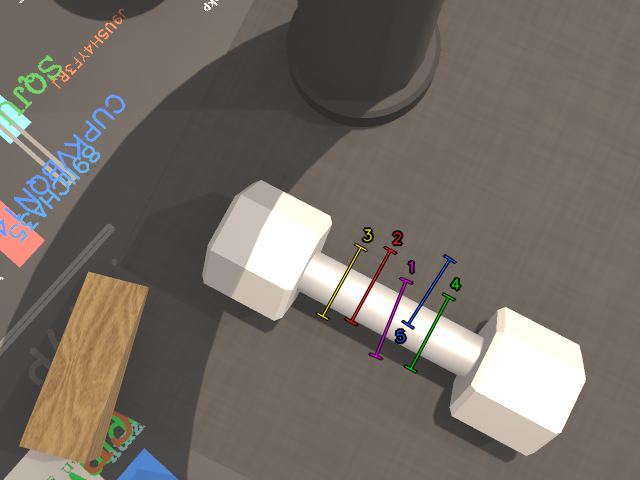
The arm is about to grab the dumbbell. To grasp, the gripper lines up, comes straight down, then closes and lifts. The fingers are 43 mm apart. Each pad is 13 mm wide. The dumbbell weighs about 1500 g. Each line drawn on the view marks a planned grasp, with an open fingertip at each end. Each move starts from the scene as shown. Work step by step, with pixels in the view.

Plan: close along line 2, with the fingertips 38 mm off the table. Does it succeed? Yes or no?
Open fingertips: (351, 321) and (390, 250)
Way in: clear.
The fingers overlap it by 2 mm from their tips.
They meet a corner or a slope.
That's too steep for friction to hold.
Answer: No

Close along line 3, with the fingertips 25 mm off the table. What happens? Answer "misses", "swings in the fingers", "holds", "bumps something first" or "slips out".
Open fingertips: (322, 316) and (360, 247)
Way in: clear.
The fingers overlap it by 15 mm from their tips.
Width at the pads: 24 mm
Once gripped, the pads press on it head-on.
Weight: about 1500 g
Center of mass: (389, 313), 30 mm horizontally from the middle of where it's gripped
That's more twist than the pads can resist.
Answer: swings in the fingers
